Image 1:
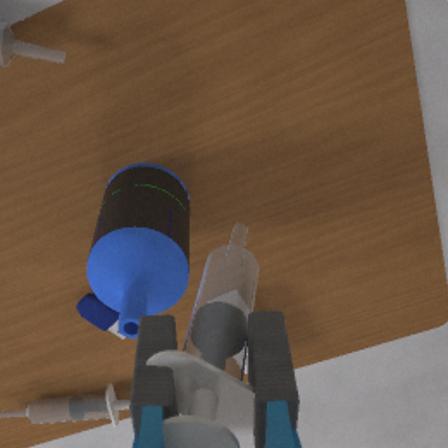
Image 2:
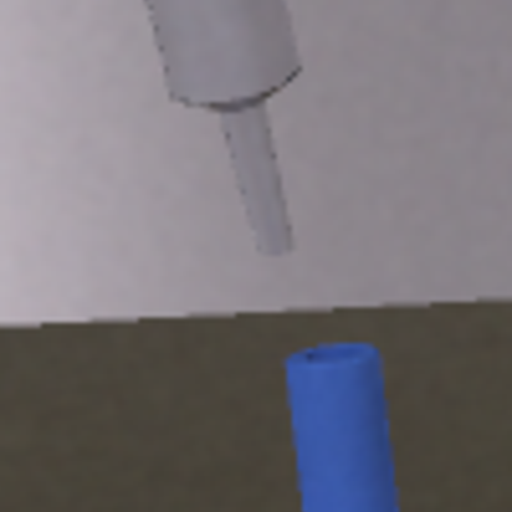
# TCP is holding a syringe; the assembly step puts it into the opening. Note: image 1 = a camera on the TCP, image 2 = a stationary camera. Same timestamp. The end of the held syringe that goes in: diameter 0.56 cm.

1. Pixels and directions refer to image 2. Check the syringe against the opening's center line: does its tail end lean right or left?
Left
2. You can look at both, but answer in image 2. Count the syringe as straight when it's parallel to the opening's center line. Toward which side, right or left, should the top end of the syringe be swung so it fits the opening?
right
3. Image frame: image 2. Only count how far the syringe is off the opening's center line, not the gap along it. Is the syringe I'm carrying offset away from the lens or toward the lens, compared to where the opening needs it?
It's offset away from the lens.
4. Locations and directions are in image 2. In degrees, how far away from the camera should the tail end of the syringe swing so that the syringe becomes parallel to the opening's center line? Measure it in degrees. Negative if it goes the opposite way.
7
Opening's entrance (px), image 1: [131, 328]
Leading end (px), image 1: [240, 228]
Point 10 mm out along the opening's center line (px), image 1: [129, 346]
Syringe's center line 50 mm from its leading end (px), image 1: [219, 328]
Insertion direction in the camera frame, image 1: [-0.04, -0.66, 0.75]
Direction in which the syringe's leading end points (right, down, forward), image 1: [0.13, -0.66, 0.74]
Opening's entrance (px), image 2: [332, 353]
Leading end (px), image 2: [276, 250]
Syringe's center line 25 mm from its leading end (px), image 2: [230, 58]
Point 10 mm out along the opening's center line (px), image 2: [321, 266]
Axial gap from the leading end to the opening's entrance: 1.0 mm
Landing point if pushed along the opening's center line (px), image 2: [277, 258]
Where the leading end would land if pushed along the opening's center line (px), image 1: [240, 227]
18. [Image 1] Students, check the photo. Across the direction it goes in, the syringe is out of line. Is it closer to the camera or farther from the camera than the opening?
Closer
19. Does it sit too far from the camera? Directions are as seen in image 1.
No.
